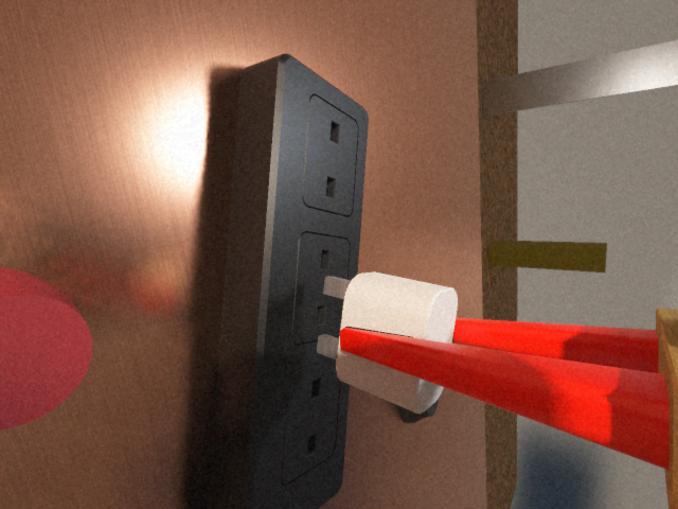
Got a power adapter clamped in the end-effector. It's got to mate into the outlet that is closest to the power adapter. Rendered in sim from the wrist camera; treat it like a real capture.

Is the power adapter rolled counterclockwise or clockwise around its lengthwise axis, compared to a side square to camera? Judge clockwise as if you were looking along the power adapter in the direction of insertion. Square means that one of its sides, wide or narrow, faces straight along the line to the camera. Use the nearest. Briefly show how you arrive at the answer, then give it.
Across its tip, its midline runs from [318, 350] to [327, 276]
Square to the camera, that would run from [311, 351] to [334, 277]
So it's rolled about 18° counterclockwise
=> Counterclockwise

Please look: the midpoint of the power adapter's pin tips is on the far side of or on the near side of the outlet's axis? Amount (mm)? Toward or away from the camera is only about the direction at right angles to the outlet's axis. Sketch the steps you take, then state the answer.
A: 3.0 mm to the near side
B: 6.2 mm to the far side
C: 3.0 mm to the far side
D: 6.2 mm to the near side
Tip at [323, 313], outlet at [323, 287]
Gap along the axis ≈ 6.4 mm
Pushed straight in, it lands at [309, 311]
Its miss has a component of 9.9 px to the near side
Scale that way ≈ 1.59 px/mm
Offset = 9.9 / 1.59 = 6.2 mm
=> D

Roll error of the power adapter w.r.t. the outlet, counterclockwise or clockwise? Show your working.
Across its tip, its midline runs from [318, 350] to [327, 276]
Matched to the outlet, that would run from [317, 351] to [329, 276]
So it's rolled about 4° counterclockwise
=> Counterclockwise
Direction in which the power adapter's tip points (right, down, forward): [-0.80, -0.15, 0.58]
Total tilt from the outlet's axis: 6°
